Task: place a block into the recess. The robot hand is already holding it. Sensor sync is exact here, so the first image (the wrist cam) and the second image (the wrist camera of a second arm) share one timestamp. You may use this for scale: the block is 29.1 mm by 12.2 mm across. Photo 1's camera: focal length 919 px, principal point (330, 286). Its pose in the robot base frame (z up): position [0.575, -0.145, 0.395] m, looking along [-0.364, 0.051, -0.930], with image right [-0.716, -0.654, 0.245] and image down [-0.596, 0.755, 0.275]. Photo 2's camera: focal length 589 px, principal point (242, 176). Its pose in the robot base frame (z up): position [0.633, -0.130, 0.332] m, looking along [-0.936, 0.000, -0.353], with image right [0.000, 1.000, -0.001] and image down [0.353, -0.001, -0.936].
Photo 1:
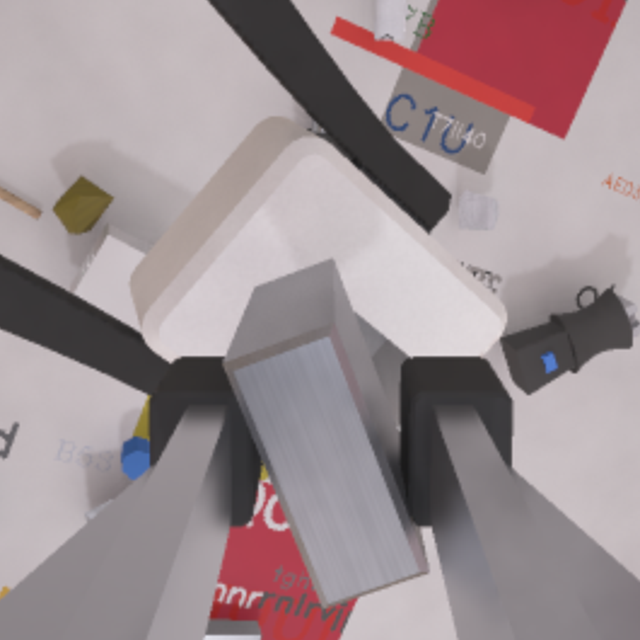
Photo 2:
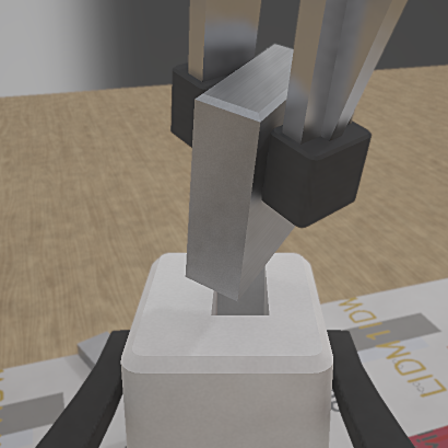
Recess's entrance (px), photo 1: (355, 361)
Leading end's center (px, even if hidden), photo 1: (329, 362)
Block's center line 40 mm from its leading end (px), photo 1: (328, 465)
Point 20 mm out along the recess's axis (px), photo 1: (397, 414)
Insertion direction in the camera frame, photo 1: [-0.29, -0.31, 0.91]
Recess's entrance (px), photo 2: (240, 283)
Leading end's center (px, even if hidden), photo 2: (244, 251)
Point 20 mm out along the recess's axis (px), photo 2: (240, 206)
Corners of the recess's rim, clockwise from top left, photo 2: (216, 257), (264, 257), (269, 315), (211, 315)
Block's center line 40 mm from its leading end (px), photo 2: (266, 86)
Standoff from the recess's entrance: 13.3 mm
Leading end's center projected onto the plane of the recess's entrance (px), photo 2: (244, 305)
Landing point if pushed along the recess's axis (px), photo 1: (305, 330)

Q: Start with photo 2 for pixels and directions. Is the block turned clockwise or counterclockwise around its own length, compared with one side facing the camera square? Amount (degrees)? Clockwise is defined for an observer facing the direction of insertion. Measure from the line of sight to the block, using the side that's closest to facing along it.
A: Clockwise, 23°

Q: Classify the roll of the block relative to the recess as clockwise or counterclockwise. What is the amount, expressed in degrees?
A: Clockwise, 28°

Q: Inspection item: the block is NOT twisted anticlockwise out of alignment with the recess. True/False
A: True

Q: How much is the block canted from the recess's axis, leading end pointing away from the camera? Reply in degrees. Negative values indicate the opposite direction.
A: +18

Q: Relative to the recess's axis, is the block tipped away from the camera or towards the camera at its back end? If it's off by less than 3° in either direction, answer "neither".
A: Towards

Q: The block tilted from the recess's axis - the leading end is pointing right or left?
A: Left

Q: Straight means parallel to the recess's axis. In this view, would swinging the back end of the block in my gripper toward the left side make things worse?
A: No

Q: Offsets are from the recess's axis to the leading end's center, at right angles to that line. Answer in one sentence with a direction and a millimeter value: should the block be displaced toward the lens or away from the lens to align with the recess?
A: It should be displaced 10.6 mm away from the lens.

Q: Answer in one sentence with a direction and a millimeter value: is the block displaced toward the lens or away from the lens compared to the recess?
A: It is displaced 10.6 mm toward the lens.

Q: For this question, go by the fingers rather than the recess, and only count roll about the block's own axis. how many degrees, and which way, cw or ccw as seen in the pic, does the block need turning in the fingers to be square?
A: 21° cw

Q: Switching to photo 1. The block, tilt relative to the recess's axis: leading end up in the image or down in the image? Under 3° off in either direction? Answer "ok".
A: Down
